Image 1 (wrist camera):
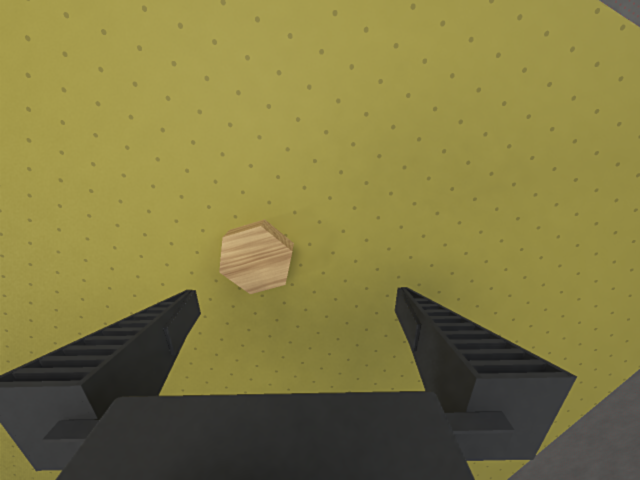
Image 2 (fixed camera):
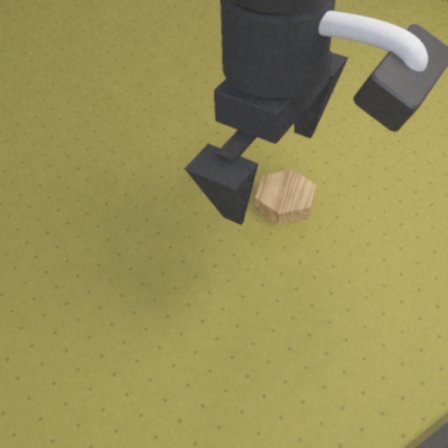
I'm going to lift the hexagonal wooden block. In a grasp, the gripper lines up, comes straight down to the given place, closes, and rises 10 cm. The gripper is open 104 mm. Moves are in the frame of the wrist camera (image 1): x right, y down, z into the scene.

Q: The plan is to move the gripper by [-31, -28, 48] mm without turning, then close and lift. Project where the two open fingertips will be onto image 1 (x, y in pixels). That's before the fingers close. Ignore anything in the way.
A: [187, 246] and [333, 245]

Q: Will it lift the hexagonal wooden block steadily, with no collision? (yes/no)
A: yes

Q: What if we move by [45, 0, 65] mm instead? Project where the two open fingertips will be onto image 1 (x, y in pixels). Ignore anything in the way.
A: [295, 281] and [428, 280]

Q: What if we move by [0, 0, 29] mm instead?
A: [220, 290] and [382, 288]
